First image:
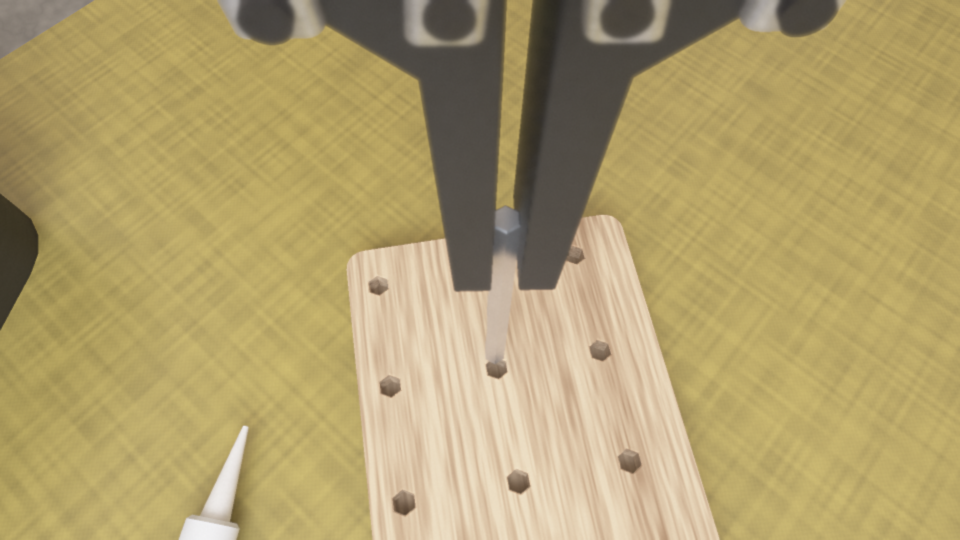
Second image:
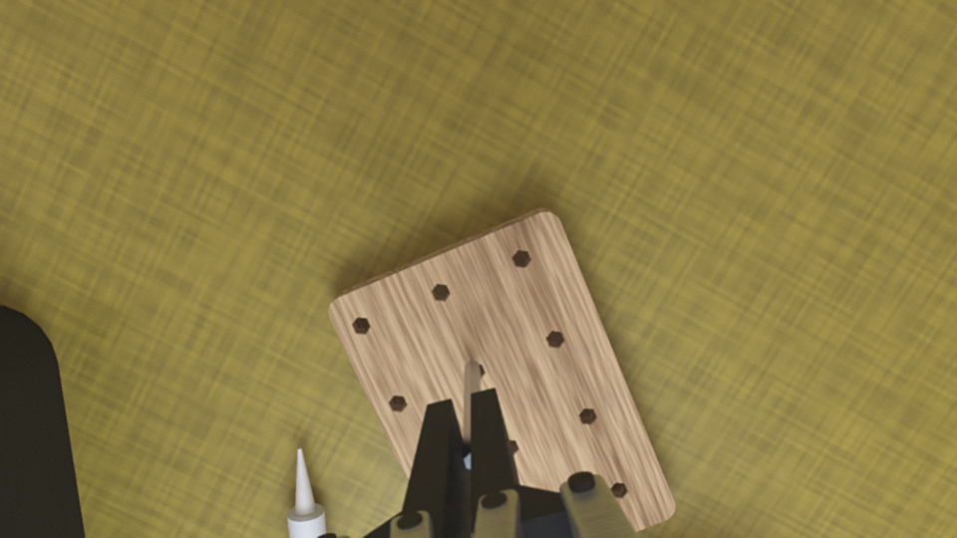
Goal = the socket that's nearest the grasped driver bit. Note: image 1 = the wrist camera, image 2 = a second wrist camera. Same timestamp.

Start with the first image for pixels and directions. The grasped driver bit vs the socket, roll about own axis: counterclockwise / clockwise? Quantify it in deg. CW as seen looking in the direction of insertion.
clockwise, 9 degrees

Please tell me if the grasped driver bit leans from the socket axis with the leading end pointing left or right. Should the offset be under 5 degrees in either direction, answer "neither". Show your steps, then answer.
Leading end at [494, 354]
50 mm back along its center line: [501, 271]
If it were straight, that would be at [501, 271]
The difference has a component of 0.0 px right
At about 5.28 px/mm, that's 0.0 / 5.28 = 0.0 mm
Its rear end leans asin(0.0 / 50) = 0° that way
Answer: neither

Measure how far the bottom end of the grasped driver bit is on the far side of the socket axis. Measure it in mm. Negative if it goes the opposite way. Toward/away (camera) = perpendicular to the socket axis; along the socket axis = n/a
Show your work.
The first image: leading end at [494, 354], socket at [496, 367]
The second image: leading end at [472, 367], socket at [476, 371]
Let g be the gap along the axis, d the offset away from the first image's camera, and s the offset to the right in the first image
s ≈ -0.9 mm
In the first image it looks 3.3 mm out along the axis: 0.29 g + 0.96 d + 0.01 s = 3.3
In the second image it looks -1.5 mm out along the axis: 0.32 g - 0.94 d - 0.1 s = -1.5
Solving: g = 2.7 mm, d = 2.6 mm
Answer: 2.6

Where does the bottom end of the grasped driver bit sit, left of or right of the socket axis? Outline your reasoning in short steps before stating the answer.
Leading end at [494, 354], socket at [496, 367]
Gap along the axis ≈ 2.7 mm
Pushed straight in, it lands at [494, 357]
Its miss has a component of 3.3 px left
Scale that way ≈ 3.81 px/mm
Offset = 3.3 / 3.81 = 0.9 mm
Answer: left

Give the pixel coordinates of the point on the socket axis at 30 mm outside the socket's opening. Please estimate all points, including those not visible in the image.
[500, 327]

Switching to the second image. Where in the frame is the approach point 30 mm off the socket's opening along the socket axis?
[476, 405]

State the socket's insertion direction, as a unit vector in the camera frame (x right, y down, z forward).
[-0.01, -0.20, 0.98]

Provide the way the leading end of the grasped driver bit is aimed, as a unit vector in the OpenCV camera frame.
[-0.01, -0.20, 0.98]

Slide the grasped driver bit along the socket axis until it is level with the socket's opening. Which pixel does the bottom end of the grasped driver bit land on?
[472, 364]
